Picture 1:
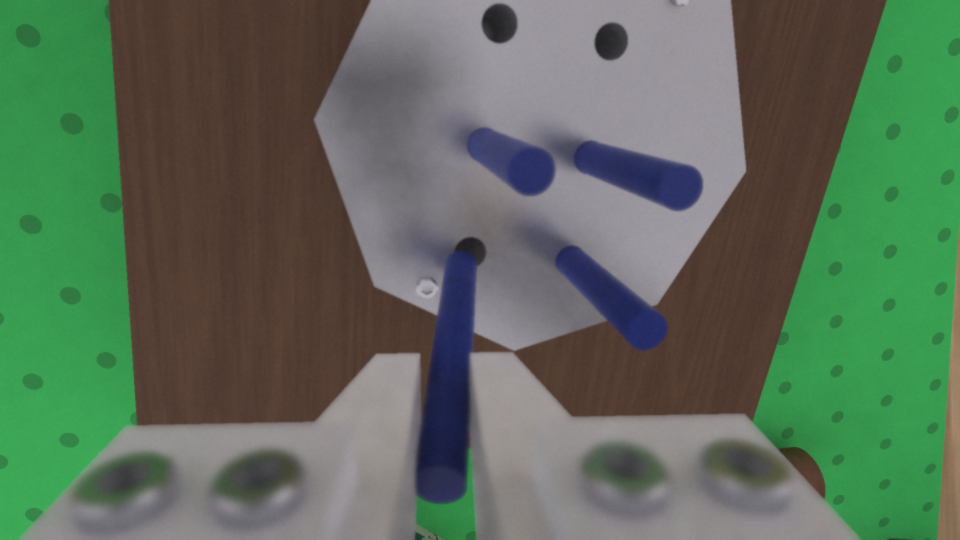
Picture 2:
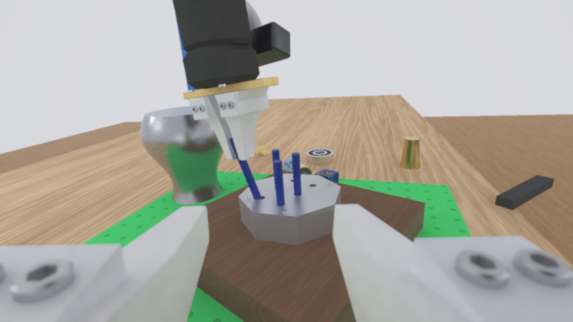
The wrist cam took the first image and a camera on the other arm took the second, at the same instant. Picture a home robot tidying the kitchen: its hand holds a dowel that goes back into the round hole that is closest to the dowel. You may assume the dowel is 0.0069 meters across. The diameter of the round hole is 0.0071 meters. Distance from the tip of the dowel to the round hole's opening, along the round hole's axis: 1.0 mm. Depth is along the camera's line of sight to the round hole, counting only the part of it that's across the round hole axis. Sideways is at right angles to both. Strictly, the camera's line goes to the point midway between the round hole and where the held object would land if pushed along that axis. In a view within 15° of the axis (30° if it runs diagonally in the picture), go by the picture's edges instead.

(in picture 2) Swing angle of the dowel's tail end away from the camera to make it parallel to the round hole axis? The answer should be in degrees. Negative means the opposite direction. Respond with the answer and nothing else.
+1
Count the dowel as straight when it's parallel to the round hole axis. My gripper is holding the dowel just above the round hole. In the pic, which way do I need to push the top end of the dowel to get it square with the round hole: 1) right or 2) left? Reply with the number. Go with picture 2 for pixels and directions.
1
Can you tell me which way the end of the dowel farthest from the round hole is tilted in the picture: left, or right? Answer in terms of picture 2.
Left
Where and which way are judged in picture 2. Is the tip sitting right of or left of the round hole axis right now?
left
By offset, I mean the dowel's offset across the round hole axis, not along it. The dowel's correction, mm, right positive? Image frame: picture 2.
3 mm
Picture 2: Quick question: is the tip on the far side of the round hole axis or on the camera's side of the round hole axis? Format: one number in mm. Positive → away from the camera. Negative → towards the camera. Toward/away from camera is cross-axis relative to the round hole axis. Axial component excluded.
0
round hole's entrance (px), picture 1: (470, 252)
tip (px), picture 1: (461, 265)
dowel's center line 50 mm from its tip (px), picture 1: (443, 441)
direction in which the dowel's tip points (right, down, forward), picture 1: [0.02, -0.48, 0.87]
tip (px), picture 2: (257, 197)
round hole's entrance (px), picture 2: (261, 197)
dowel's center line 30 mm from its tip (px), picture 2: (245, 167)
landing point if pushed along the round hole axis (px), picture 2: (257, 198)
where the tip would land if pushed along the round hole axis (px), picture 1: (460, 263)
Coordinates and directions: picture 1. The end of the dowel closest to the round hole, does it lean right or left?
It leans right.
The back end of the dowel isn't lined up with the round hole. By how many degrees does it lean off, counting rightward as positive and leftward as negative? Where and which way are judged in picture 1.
-14°
